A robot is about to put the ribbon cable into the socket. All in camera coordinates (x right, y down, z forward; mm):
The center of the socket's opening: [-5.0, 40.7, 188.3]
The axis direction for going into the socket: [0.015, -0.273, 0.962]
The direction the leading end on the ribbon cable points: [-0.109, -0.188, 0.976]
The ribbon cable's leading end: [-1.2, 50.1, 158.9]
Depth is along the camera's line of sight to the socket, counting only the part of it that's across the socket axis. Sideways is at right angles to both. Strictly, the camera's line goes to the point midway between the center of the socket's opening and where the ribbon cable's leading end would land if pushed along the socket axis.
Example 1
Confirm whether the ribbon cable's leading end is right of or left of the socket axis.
Right
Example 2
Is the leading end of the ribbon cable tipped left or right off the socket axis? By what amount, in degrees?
7° left
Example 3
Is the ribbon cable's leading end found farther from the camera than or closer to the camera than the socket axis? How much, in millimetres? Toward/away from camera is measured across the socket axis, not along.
1 mm farther
